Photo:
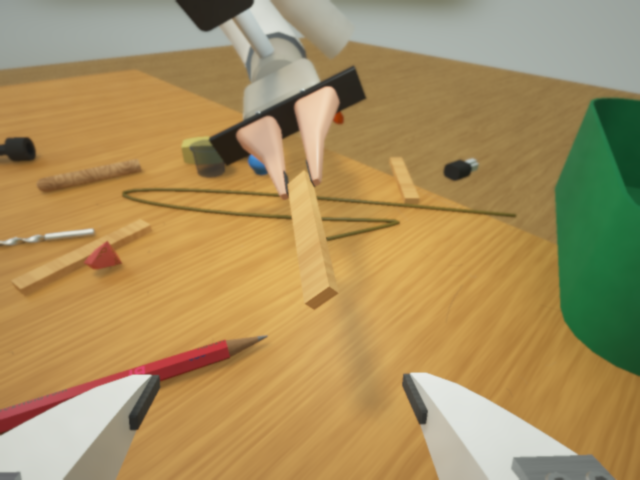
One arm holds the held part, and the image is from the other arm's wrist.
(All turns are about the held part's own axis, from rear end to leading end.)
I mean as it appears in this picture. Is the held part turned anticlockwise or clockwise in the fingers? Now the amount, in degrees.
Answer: Anticlockwise, 17 degrees
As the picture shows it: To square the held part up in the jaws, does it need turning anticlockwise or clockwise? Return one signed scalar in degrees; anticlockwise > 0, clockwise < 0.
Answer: -17
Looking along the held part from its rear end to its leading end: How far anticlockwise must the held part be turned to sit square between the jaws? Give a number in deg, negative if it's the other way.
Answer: 17
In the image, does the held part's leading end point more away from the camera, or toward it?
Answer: Toward
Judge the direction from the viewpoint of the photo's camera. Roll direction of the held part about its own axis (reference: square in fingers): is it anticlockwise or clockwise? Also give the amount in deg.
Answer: Anticlockwise, 17 degrees
